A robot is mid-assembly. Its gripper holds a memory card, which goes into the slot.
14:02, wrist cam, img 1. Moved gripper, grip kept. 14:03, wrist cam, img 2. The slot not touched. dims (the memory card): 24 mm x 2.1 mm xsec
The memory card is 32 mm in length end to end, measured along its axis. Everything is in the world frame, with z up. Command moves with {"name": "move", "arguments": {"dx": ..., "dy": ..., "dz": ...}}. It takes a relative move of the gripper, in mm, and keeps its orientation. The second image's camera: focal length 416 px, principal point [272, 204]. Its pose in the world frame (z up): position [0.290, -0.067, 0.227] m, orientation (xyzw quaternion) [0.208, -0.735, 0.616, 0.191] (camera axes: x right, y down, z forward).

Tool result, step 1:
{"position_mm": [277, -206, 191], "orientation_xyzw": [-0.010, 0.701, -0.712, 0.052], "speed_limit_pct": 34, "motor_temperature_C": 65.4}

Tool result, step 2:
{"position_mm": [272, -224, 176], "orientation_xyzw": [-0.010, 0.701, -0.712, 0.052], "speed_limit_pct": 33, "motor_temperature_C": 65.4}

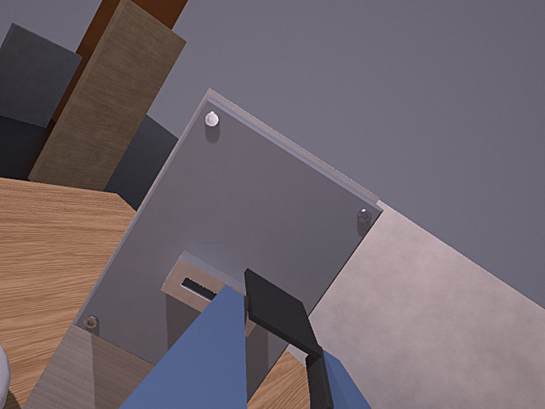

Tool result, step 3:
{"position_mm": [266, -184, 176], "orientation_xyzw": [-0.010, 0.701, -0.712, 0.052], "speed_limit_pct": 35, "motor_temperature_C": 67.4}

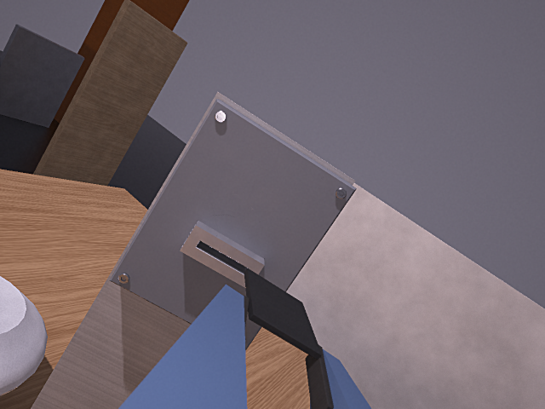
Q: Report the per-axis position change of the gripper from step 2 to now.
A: [-6, 40, 0]
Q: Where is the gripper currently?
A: [266, -184, 176]
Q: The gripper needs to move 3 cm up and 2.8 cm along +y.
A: {"name": "move", "arguments": {"dx": 0, "dy": 28, "dz": 30}}
